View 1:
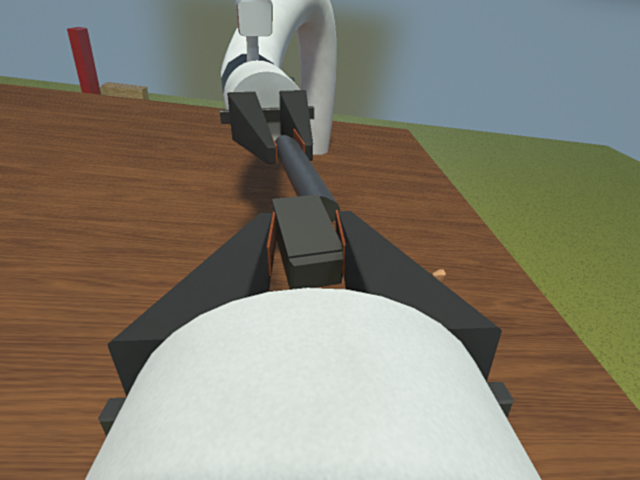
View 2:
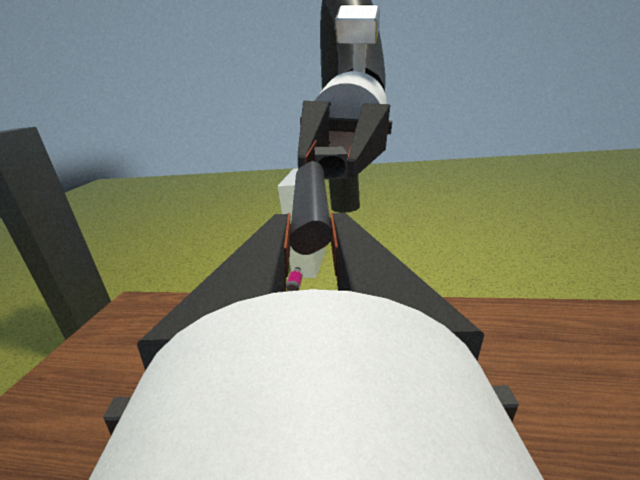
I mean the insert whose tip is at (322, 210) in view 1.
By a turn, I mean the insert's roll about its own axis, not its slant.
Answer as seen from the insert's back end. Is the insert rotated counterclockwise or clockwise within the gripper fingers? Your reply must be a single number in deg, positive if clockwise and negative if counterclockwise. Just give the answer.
-30.7
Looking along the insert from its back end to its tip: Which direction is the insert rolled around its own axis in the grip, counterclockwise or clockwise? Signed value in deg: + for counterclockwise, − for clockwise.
+30.7
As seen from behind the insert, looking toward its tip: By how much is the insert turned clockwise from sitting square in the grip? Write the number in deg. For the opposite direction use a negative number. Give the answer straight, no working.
-30.7
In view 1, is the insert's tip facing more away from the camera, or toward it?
toward
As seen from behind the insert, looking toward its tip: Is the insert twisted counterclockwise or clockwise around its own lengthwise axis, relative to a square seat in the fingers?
counterclockwise
